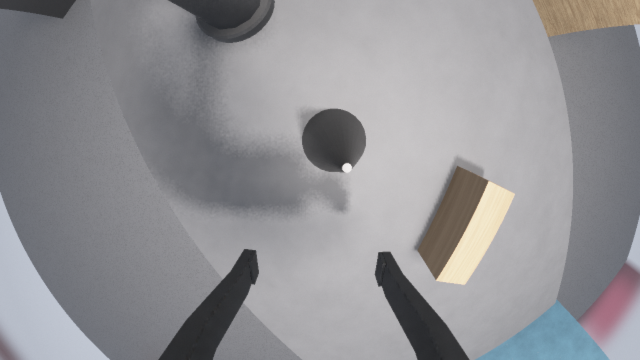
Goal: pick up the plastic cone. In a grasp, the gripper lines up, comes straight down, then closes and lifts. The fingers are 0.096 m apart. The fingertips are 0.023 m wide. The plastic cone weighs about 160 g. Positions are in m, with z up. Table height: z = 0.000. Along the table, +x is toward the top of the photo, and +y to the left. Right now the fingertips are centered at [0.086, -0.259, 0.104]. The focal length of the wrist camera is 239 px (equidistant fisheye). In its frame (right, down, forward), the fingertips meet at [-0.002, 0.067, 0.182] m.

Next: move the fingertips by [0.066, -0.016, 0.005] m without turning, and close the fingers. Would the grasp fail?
Yes

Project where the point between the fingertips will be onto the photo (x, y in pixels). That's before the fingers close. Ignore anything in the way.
[340, 187]

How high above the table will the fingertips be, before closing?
0.109 m
